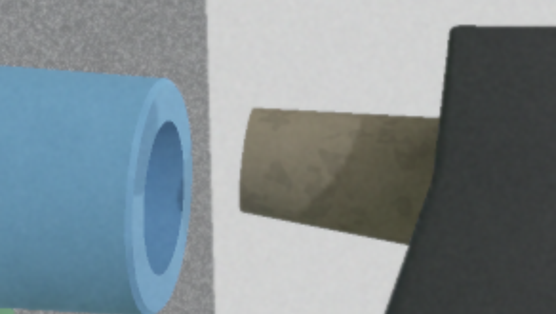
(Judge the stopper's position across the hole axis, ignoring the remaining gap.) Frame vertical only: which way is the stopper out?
Toward the top
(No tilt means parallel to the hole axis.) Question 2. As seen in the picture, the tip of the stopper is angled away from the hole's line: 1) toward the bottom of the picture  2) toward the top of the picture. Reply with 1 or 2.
2
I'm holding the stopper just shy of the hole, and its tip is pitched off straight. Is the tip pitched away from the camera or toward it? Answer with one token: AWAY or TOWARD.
TOWARD
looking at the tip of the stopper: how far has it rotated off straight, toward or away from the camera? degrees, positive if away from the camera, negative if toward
-4°
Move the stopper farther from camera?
No
